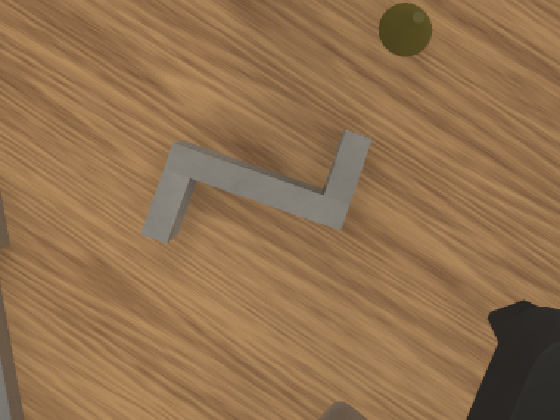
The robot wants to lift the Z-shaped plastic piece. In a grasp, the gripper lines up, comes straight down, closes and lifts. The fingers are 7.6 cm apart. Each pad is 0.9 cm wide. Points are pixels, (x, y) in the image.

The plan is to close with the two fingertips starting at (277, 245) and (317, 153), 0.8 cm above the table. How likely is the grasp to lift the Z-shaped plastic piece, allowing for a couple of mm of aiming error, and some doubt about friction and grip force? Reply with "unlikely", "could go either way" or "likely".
likely
